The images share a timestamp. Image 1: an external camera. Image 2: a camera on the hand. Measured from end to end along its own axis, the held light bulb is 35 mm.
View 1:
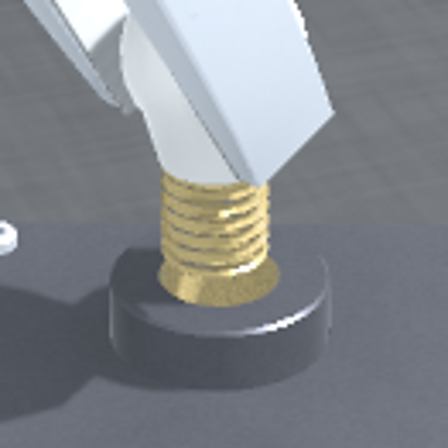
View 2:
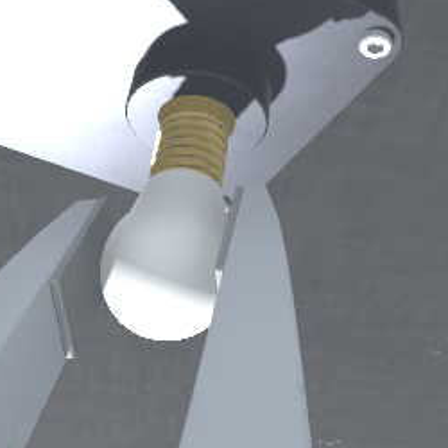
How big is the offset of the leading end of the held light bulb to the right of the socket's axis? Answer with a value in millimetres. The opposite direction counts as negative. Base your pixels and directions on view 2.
0

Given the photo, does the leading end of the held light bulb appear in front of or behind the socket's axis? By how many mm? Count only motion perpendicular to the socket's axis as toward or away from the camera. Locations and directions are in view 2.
in front, 1 mm

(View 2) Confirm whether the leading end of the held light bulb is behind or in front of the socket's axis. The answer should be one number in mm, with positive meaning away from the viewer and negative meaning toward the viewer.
-1
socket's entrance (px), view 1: x=219, y=274
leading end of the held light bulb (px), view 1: x=214, y=253
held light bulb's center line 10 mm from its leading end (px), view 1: x=214, y=173
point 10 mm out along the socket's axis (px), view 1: x=219, y=195
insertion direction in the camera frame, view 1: [0.02, 0.89, 0.46]
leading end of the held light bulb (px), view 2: x=193, y=131
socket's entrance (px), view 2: x=197, y=120
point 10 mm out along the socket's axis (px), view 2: x=188, y=168
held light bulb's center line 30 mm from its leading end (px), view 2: x=166, y=300
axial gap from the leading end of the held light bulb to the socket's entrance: 3 mm
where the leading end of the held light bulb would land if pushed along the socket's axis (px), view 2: x=196, y=118
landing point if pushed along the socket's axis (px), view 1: x=214, y=276
